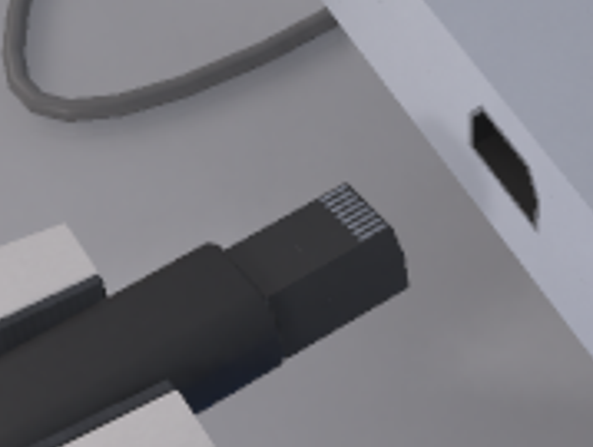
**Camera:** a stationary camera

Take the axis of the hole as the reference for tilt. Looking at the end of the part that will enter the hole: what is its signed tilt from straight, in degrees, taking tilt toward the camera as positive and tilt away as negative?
-3°
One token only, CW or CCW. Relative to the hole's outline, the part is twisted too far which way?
CCW
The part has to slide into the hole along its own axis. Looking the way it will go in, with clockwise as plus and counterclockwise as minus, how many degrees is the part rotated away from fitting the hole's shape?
-10°
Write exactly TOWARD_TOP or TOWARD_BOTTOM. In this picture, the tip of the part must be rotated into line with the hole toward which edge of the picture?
TOWARD_BOTTOM
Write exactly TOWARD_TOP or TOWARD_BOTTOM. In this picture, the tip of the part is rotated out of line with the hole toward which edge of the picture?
TOWARD_TOP
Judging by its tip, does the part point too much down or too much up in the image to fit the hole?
up
